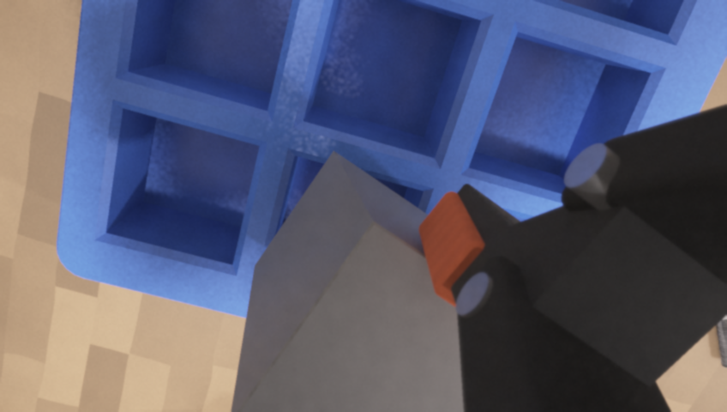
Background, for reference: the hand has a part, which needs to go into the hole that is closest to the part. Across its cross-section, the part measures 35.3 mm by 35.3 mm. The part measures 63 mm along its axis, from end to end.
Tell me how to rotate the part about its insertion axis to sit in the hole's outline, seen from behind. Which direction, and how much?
Counterclockwise, 20 degrees
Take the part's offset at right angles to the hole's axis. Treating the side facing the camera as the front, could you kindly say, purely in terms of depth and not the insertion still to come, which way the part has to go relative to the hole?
Toward the back
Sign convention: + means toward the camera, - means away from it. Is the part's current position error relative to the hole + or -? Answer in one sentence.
The error is +.
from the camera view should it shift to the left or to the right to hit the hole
to the left
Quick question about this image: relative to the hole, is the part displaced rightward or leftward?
It's displaced rightward.
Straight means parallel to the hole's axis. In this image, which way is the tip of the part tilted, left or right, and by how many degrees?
Left, 7 degrees
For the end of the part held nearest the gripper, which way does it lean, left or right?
right
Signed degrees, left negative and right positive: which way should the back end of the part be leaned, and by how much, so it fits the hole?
-7°
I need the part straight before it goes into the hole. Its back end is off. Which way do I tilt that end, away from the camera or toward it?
Away from the camera.
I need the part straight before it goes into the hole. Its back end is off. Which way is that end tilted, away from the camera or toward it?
Toward the camera.
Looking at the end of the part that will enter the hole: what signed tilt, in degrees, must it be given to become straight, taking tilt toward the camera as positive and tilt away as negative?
5°
